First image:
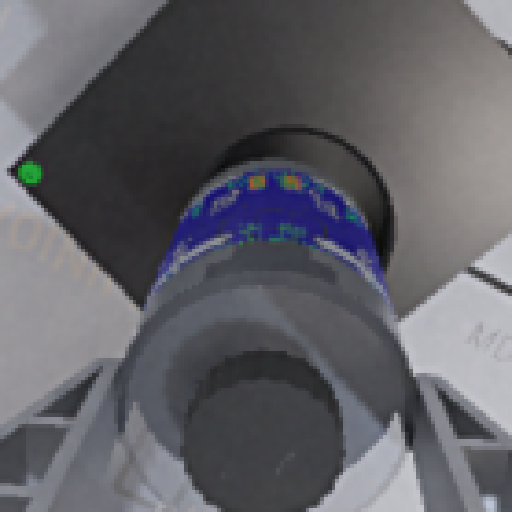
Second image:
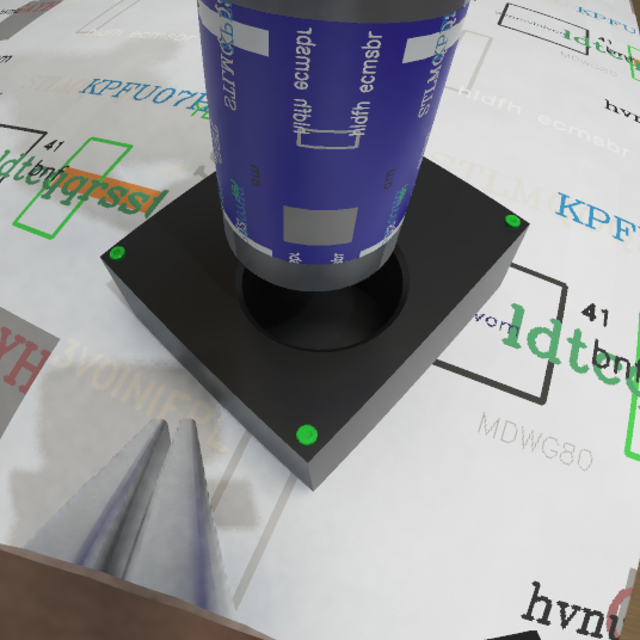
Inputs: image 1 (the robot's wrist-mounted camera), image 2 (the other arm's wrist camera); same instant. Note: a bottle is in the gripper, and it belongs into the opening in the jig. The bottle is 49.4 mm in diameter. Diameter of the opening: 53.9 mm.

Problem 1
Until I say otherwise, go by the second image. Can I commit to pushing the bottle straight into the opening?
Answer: No. Swing the bottle's rear end 4° left and 3° away from the camera, pivoting on its leading end. Move the bottle 2.6 mm right. Then push it straight in.

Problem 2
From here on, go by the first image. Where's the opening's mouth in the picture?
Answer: (290, 231)

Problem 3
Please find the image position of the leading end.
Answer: (272, 255)

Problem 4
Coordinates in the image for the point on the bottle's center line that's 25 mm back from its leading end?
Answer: (271, 285)

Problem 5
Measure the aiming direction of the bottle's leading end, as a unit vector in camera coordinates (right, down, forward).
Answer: [0.07, -0.38, 0.92]

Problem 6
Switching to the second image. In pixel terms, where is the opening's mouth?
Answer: (322, 273)

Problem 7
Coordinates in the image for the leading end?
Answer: (311, 221)

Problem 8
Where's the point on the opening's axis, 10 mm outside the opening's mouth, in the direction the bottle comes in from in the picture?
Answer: (321, 255)

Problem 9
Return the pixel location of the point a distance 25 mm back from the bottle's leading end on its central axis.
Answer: (316, 158)

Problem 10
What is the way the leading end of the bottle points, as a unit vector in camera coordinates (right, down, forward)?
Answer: [-0.10, 0.43, 0.90]

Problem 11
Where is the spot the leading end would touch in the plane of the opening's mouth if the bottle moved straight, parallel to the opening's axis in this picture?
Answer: (314, 275)

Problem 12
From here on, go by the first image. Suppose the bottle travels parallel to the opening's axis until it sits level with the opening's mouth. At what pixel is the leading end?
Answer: (280, 233)

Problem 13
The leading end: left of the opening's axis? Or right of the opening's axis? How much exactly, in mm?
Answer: 2.6 mm left

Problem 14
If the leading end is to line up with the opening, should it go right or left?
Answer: Right
